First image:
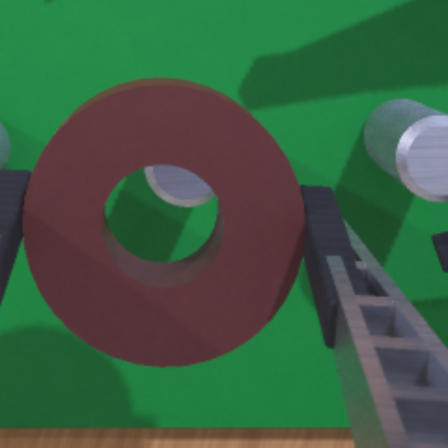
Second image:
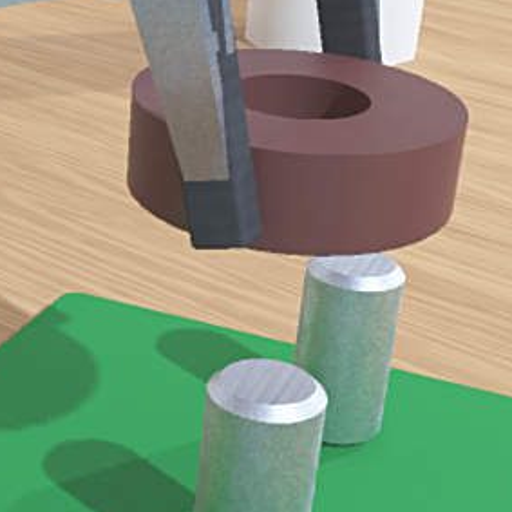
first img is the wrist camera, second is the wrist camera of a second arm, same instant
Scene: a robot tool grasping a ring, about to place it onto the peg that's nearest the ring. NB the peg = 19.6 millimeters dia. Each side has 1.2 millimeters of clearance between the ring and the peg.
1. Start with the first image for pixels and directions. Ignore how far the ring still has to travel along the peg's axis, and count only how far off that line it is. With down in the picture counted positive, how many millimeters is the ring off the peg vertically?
2.3 mm
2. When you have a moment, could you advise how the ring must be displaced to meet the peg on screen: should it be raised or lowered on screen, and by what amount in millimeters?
Raised, 2.3 mm
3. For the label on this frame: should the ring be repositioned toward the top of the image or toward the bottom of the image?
Top
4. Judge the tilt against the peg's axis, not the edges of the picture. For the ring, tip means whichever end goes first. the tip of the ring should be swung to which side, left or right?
right
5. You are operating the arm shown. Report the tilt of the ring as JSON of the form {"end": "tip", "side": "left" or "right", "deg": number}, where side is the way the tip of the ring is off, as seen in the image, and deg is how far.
{"end": "tip", "side": "left", "deg": 2}
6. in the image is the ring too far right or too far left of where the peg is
too far left
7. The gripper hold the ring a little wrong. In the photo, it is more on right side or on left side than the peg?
Left side
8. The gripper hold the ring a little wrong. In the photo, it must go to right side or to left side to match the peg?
Right side
